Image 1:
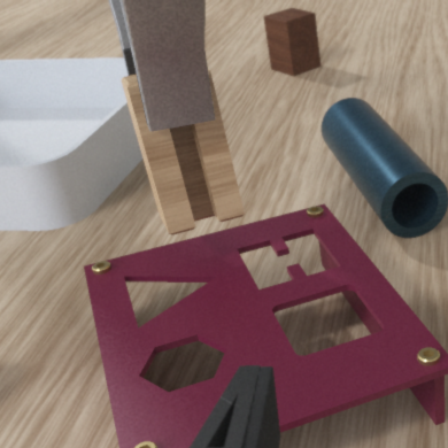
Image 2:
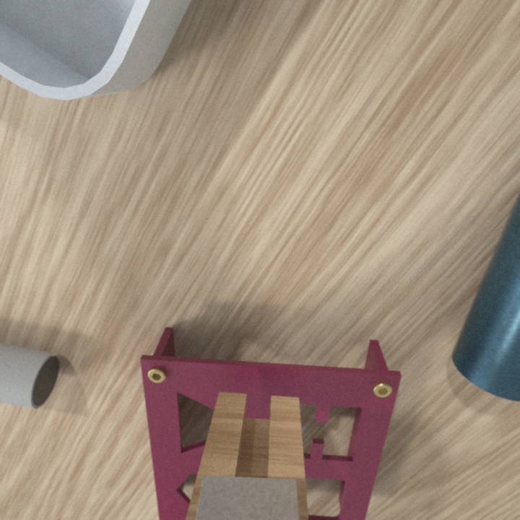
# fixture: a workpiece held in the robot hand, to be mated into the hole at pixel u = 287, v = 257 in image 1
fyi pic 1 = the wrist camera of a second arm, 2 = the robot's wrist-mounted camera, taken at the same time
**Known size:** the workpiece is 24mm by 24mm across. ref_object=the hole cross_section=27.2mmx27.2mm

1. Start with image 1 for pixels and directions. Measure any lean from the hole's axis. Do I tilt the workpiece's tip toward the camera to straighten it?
No.
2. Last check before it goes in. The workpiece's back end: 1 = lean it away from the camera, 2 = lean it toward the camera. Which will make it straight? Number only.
2
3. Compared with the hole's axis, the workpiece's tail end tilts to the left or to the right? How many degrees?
left, 2.5 degrees
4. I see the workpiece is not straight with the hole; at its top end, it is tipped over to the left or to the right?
It is tipped to the left.
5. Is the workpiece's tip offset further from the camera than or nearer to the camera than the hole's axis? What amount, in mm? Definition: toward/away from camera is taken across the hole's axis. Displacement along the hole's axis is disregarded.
further, 12.3 mm
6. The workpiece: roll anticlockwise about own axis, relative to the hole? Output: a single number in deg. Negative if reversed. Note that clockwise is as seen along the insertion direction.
0.0
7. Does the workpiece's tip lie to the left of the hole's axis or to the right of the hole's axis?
left
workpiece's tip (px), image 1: (201, 217)
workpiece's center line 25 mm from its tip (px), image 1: (181, 141)
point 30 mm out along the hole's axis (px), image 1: (274, 174)
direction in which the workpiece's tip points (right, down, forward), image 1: [0.15, 0.90, 0.40]
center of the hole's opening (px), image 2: (320, 433)
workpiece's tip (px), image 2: (257, 427)
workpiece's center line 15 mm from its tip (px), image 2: (254, 463)
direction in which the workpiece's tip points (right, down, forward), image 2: [0.05, -0.25, 0.97]
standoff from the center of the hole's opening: 13.4 mm
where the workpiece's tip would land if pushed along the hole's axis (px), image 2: (259, 395)
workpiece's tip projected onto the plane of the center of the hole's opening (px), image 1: (209, 251)
